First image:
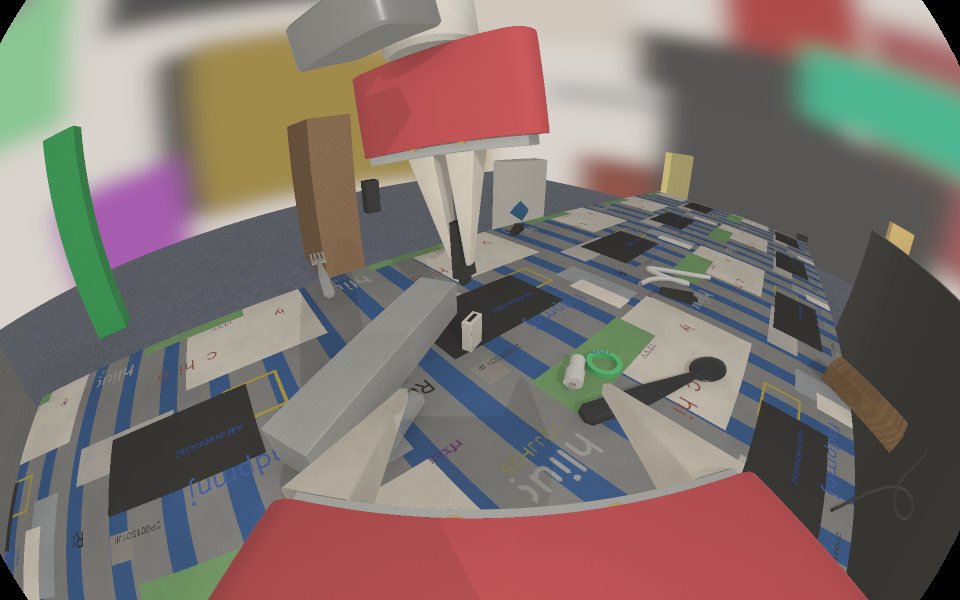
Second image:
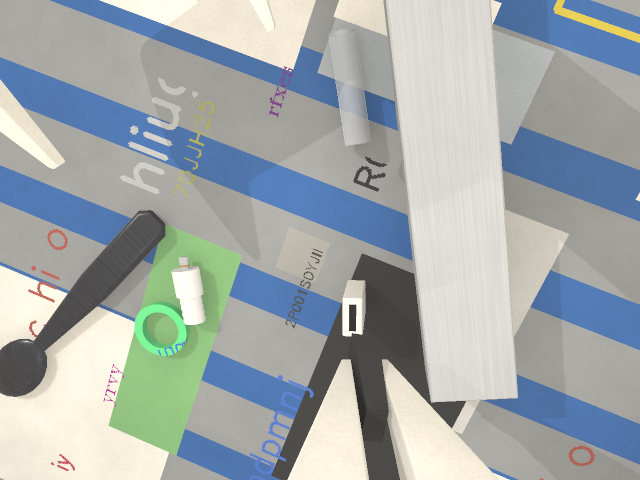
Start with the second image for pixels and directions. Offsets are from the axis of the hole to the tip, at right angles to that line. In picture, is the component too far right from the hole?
Yes
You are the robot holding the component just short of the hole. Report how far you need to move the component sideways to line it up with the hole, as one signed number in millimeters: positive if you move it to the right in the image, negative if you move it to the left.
-4.5 mm
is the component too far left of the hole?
no
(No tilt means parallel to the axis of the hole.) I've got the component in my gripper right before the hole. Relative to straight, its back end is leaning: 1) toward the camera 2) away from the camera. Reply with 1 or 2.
1
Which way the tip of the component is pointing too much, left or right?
It points too much to the left.
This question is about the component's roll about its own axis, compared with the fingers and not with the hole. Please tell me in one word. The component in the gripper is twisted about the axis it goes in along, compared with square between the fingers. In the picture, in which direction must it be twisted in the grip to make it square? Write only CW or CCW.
CCW
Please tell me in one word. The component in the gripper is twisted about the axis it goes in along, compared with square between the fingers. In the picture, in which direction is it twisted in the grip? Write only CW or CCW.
CW
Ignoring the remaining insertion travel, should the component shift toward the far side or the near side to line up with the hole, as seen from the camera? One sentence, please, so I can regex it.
It should shift toward the far side.
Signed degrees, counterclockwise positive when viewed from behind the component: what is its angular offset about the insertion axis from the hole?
-10
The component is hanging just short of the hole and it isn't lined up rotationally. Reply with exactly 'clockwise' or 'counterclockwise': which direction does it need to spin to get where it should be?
counterclockwise
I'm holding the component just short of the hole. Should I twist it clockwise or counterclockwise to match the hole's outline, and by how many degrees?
Counterclockwise, 10 degrees.
